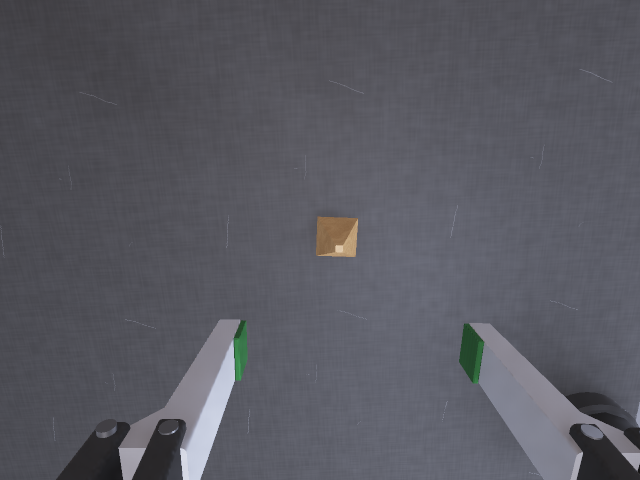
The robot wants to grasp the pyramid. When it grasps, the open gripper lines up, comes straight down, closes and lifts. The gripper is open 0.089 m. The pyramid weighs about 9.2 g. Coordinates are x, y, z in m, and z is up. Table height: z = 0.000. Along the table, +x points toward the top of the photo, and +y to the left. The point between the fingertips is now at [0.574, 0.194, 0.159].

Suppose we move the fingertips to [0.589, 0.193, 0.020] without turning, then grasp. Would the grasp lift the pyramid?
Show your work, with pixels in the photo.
Open fingertips: [280, 227] and [396, 229]
Their height above the table: 0.020 m
Way in: clear.
The fingers overlap it by 0.014 m from their tips.
Width at the pads: 0.016 m
Once gripped, the pads press on it about 20° from head-on.
Weight: about 9.2 g
Center of mass: [337, 240], 0.006 m horizontally from the middle of where it's gripped
The pads can hold that.
Answer: Yes.

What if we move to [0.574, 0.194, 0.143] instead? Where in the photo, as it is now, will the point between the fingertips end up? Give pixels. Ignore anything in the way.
[351, 323]

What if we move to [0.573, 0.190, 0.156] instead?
[363, 337]
